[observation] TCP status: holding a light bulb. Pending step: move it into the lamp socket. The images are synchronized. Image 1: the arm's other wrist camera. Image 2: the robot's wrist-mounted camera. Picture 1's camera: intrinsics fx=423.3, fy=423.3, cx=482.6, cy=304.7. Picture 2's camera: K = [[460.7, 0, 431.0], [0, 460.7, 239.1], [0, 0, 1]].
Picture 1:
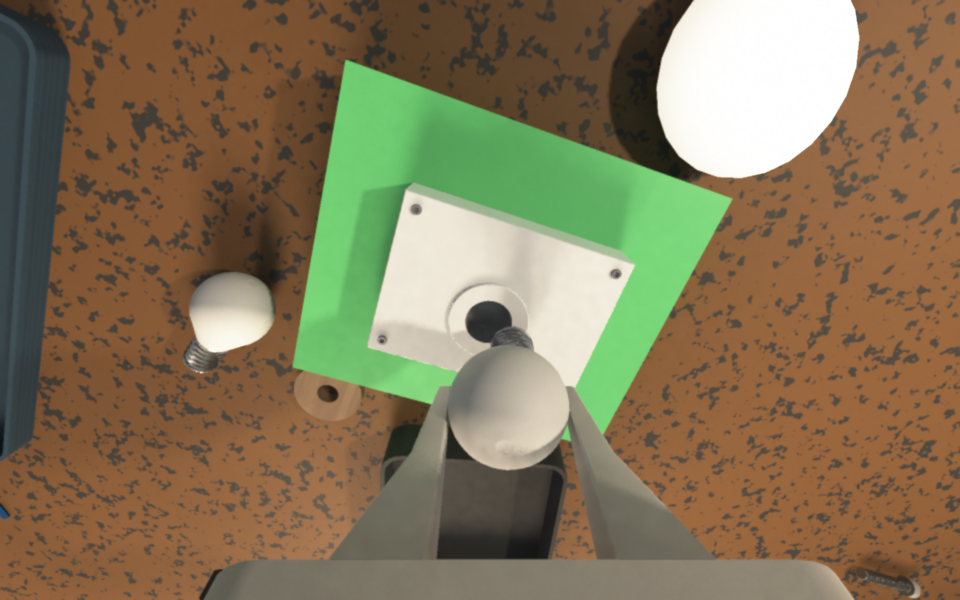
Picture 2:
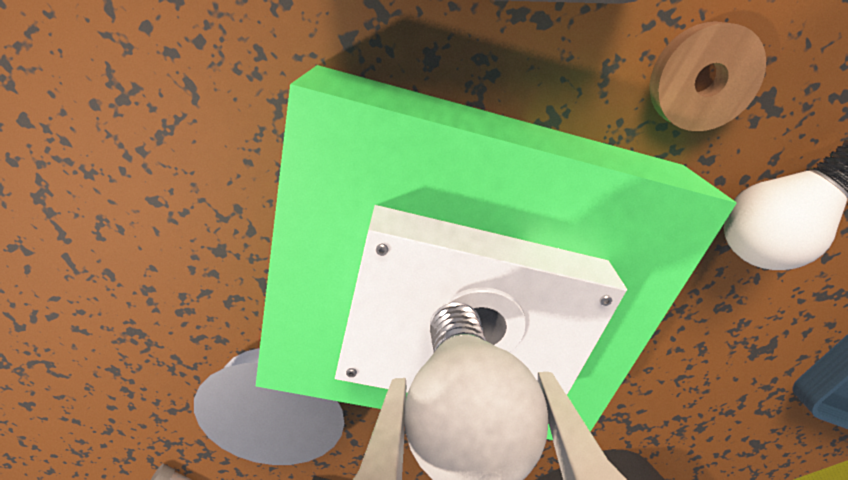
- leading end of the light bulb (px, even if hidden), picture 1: (512, 344)
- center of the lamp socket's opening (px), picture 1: (488, 322)
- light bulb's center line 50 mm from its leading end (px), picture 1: (506, 430)
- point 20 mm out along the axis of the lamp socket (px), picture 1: (489, 347)
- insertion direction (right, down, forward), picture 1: [0.00, -0.40, 0.92]
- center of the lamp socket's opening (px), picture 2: (480, 328)
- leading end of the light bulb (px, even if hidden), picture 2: (454, 321)
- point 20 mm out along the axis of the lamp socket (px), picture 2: (486, 370)
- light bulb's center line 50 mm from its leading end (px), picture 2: (483, 454)
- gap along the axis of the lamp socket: 4.7 mm
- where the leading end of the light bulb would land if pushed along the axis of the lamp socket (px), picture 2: (453, 312)
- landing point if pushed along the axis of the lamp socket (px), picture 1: (511, 339)
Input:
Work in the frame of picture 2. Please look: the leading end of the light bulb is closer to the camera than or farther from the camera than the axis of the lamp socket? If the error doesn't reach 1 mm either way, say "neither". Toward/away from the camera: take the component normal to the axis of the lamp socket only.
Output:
closer
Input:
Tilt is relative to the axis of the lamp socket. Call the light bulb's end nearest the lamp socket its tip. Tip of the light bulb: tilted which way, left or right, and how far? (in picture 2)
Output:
5° to the left
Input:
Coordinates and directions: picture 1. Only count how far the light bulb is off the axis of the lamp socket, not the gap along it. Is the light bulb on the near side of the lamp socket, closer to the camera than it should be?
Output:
No
